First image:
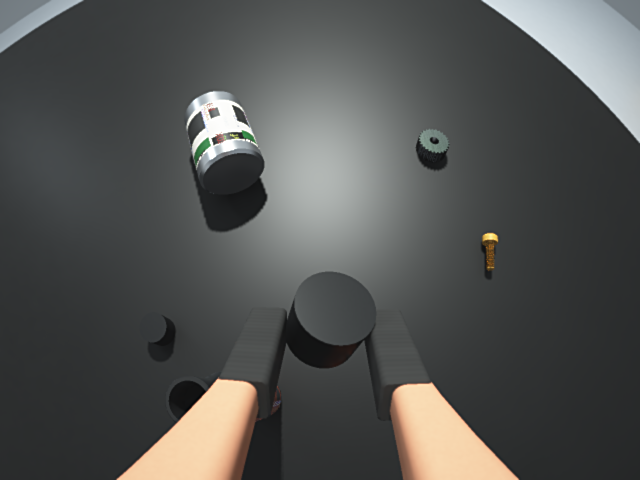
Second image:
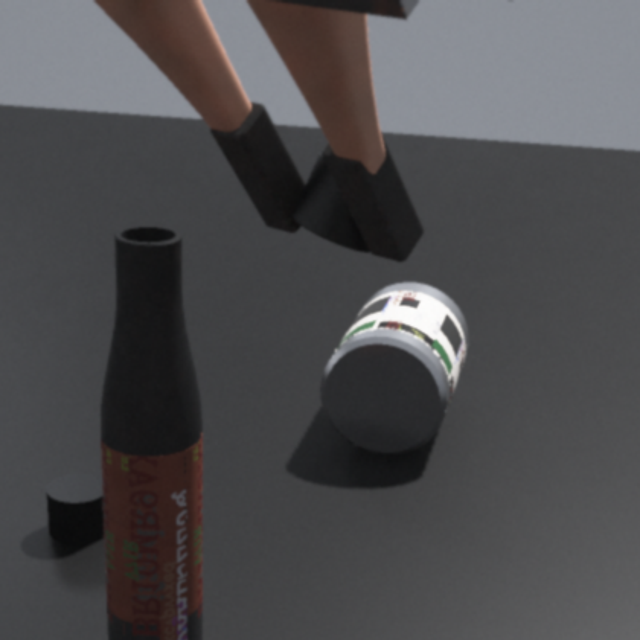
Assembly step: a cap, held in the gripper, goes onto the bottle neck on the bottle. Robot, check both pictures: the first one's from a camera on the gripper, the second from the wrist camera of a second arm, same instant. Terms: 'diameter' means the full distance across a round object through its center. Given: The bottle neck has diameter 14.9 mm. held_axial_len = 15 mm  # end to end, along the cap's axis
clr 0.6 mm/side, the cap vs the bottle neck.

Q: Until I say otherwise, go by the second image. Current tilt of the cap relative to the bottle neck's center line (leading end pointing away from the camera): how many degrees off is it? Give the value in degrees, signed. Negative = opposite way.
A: -4
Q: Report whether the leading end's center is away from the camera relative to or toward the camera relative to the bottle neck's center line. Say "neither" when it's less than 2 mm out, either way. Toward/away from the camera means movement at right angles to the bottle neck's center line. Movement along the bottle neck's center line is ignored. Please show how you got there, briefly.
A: The second image: leading end at (332, 234), bottle neck at (148, 234)
The first image: leading end at (321, 334), bottle neck at (188, 401)
Let g be the gap along the axis, d the offset away from the second image's camera, and s the offset to the right in the second image
s ≈ 40.6 mm
In the second image it looks 0.2 mm out along the axis: 0.96 g + 0.29 d - 0.02 s = 0.2
In the first image it looks -14.4 mm across the axis (down is positive): -0.85 d - 0.52 s = -14.4
Solving: g = 3.4 mm, d = -7.9 mm
=> toward
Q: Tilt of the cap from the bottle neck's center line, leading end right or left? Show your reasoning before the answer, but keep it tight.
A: Leading end at (332, 234)
10 mm back along its center line: (350, 192)
If it were straight, that would be at (334, 189)
The difference has a component of 16.6 px right
At about 4.59 px/mm, that's 16.6 / 4.59 = 3.6 mm
Its tail end leans asin(3.6 / 10) = 21° that way, so its leading end points left
=> left
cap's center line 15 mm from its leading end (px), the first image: (336, 306)
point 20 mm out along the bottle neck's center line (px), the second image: (146, 145)
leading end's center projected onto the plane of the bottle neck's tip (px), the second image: (331, 249)
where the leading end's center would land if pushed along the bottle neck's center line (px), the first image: (321, 336)
